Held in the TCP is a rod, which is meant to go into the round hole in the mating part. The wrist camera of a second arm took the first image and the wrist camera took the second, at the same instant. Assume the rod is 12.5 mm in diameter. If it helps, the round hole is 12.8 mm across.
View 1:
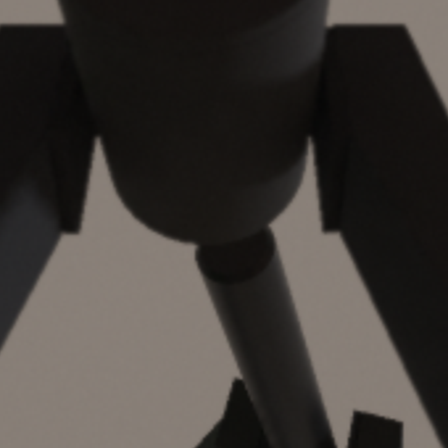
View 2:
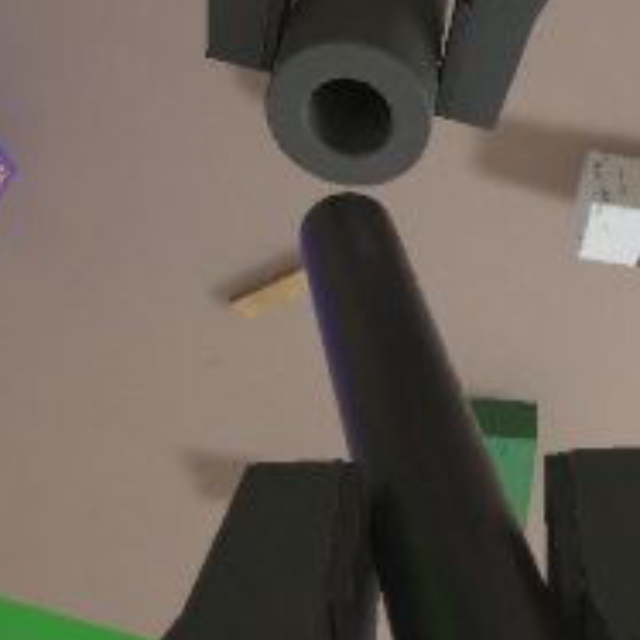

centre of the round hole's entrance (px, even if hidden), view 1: (207, 150)
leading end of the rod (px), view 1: (233, 244)
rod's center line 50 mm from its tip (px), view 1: (290, 408)
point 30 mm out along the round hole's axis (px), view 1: (214, 238)
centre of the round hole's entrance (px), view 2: (348, 118)
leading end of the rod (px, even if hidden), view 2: (346, 235)
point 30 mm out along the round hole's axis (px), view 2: (320, 245)
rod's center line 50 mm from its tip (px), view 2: (416, 448)
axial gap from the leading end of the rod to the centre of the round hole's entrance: 28.7 mm
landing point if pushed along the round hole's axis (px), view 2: (370, 115)
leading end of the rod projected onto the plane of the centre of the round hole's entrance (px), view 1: (231, 161)
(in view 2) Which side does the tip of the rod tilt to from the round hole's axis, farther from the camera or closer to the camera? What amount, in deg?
farther, 17 degrees
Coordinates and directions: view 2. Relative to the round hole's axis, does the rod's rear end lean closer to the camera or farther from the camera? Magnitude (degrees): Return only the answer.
closer, 17 degrees
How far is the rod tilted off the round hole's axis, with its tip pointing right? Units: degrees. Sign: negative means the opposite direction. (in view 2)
-11
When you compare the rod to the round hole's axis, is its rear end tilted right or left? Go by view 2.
right
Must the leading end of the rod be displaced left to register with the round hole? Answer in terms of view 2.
yes
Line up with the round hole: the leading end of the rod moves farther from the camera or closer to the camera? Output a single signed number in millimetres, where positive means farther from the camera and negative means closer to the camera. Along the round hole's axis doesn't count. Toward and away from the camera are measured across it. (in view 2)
+1.5
